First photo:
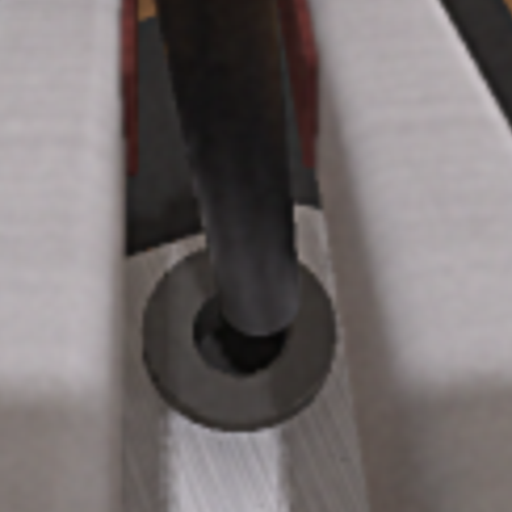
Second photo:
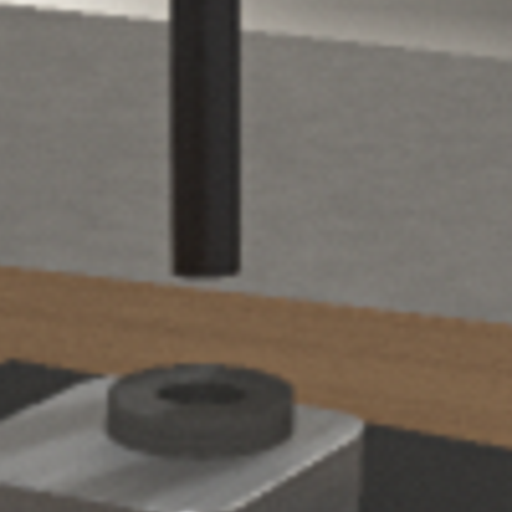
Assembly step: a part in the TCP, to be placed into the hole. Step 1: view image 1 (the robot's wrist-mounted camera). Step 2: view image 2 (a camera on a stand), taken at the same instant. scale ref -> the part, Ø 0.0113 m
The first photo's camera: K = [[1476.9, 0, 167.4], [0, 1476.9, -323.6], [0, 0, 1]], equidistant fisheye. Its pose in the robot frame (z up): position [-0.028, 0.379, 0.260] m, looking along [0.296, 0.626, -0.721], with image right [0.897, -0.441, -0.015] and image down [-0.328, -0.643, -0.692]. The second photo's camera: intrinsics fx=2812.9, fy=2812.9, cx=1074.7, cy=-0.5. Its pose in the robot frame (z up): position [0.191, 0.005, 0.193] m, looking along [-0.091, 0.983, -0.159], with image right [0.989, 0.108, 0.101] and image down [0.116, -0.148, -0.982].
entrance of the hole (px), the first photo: [239, 329]
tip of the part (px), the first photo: [260, 298]
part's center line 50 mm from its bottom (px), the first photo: [237, 145]
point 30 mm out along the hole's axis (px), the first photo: [246, 260]
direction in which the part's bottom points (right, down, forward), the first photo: [0.10, 0.70, 0.71]
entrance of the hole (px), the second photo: [202, 390]
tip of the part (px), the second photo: [206, 272]
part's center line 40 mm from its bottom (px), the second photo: [205, 30]
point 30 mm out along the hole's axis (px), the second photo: [211, 215]
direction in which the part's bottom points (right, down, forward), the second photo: [-0.03, 0.99, 0.10]
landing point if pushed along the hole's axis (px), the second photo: [199, 396]
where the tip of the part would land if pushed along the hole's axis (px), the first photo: [254, 344]
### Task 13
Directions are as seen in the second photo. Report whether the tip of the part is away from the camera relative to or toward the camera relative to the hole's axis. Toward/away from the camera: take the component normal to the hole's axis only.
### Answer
toward
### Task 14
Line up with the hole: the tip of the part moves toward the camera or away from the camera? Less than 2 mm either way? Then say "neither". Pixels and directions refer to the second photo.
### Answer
away
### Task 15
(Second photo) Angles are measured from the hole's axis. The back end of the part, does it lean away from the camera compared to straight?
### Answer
Yes
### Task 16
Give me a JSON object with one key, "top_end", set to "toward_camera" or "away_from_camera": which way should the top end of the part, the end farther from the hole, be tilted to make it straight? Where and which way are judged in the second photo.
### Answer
{"top_end": "toward_camera"}
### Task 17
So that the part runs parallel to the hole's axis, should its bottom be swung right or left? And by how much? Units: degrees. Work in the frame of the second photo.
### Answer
left, 3°
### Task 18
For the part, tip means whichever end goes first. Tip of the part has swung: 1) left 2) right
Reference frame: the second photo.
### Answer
2
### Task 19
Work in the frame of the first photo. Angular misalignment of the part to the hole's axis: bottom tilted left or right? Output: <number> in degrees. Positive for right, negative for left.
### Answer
+5
